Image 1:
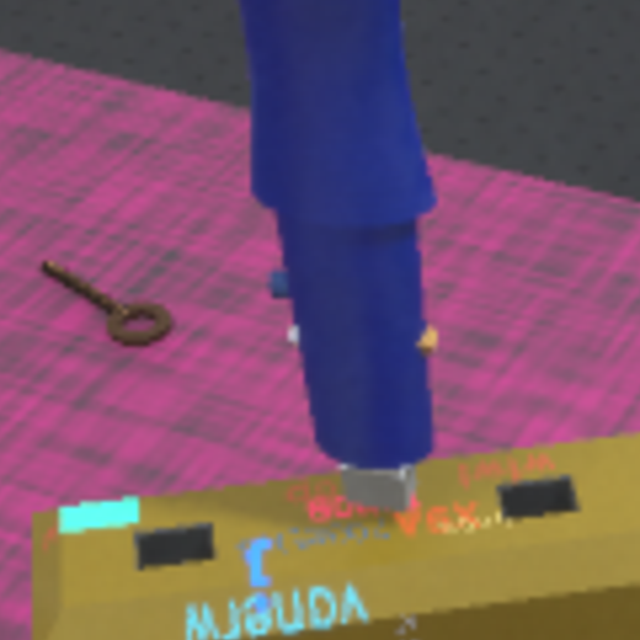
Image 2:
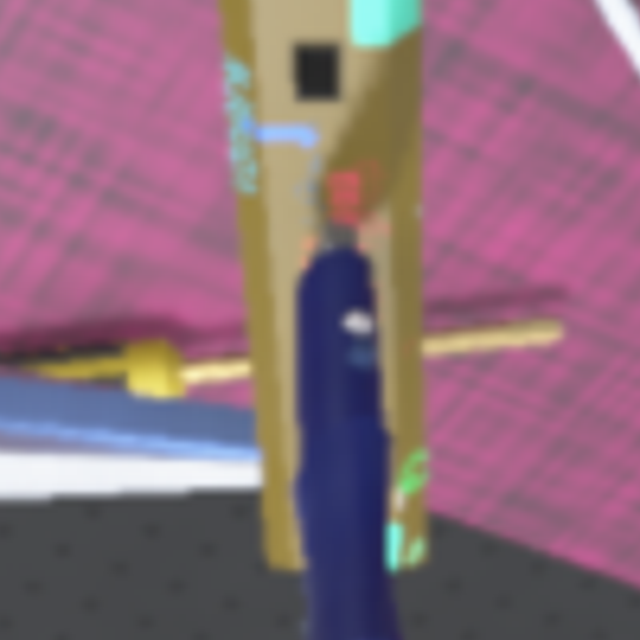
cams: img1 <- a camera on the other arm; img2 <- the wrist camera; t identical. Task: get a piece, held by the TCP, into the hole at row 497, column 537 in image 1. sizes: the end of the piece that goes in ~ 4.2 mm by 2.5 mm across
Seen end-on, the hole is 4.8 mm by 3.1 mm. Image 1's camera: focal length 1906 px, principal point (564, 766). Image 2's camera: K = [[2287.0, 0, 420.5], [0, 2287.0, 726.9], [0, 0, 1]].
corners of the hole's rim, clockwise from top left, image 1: (498, 486), (568, 477), (576, 509), (505, 518)
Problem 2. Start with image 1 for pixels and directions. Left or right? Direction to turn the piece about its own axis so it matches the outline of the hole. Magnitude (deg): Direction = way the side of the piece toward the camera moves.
Can't tell exactly from this view: probably between 2.0° right and 31.0° right. A closer look or another angle would help.
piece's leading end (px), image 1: (381, 495)
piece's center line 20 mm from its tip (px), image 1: (348, 238)
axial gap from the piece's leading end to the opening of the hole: 1.5 mm
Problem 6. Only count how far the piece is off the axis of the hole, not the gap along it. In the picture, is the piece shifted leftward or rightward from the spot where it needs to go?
It's shifted leftward.
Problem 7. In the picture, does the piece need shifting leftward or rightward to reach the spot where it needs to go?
It needs shifting rightward.
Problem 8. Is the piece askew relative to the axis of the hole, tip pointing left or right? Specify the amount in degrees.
0.2° right
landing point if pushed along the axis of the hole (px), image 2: (332, 227)
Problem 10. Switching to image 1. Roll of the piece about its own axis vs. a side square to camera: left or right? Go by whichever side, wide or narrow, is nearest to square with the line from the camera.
left
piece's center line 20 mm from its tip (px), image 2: (341, 438)
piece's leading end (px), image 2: (332, 241)
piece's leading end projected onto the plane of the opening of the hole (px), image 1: (383, 512)
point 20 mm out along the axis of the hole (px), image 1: (529, 251)
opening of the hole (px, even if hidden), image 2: (330, 330)
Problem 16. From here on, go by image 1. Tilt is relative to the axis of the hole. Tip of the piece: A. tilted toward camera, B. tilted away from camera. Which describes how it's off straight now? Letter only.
A
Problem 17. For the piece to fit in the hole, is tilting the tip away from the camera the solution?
Yes
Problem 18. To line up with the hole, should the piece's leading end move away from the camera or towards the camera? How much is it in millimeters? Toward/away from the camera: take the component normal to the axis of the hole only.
0.3 mm away
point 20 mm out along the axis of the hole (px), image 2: (329, 524)
